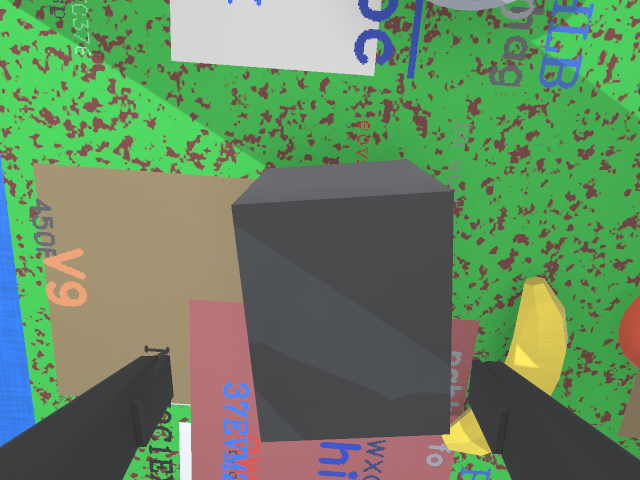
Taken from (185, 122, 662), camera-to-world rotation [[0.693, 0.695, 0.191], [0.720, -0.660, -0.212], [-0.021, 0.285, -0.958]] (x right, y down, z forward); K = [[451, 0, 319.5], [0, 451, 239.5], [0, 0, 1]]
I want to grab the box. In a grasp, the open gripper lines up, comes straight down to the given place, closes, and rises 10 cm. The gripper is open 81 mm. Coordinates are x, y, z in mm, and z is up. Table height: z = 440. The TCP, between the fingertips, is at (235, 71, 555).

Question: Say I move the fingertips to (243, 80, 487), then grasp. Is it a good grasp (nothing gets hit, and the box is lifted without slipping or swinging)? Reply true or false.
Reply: true

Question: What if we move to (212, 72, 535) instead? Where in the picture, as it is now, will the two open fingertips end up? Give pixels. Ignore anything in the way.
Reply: (140, 289) and (406, 292)

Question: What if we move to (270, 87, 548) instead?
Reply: (304, 403) and (580, 408)

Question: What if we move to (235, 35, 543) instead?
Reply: (109, 423) and (366, 427)

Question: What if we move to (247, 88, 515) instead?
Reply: (266, 306) and (495, 310)
